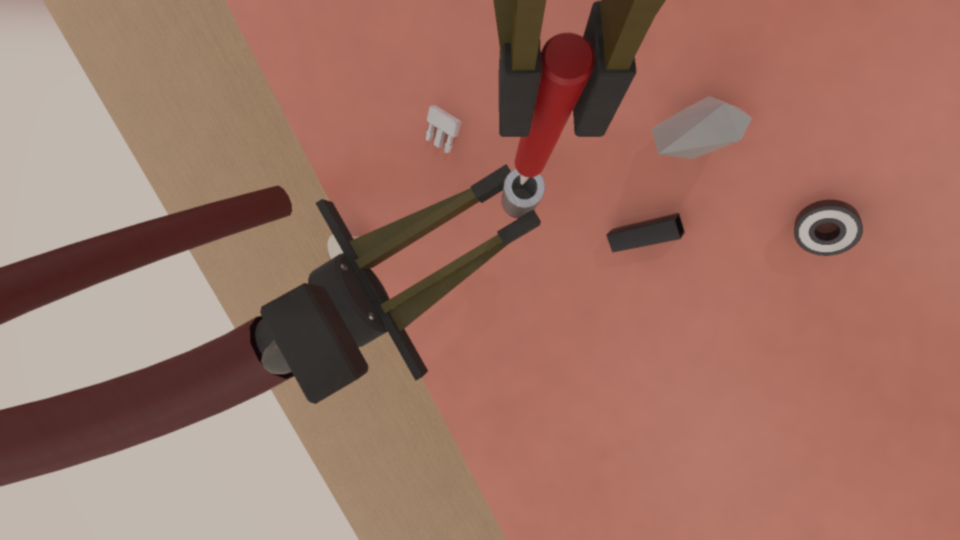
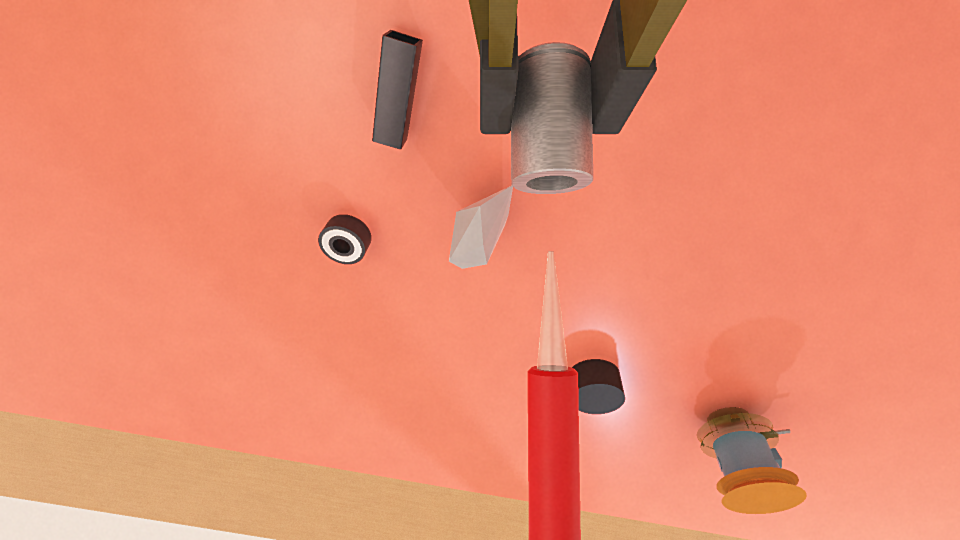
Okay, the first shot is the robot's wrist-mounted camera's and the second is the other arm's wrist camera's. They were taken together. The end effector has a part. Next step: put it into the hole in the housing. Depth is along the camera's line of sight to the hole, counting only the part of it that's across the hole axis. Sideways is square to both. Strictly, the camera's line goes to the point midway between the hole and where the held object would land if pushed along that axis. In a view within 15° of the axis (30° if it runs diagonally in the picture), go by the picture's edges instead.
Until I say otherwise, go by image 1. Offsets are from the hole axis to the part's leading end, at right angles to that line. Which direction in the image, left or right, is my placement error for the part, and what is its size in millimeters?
Left, 2 mm
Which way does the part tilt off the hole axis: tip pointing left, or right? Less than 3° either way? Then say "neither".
neither
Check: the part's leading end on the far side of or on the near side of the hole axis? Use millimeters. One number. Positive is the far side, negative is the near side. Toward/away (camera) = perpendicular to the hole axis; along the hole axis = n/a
-4
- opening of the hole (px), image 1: [524, 186]
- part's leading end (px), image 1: [522, 182]
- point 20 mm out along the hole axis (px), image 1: [528, 176]
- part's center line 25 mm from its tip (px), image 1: [527, 167]
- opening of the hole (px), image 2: [551, 183]
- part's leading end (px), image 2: [550, 251]
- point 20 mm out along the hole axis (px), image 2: [552, 253]
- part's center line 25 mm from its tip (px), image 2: [552, 346]
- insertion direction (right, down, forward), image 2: [0.00, -1.00, 0.09]
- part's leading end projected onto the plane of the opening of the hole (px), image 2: [549, 178]
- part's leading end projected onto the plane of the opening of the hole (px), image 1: [518, 192]
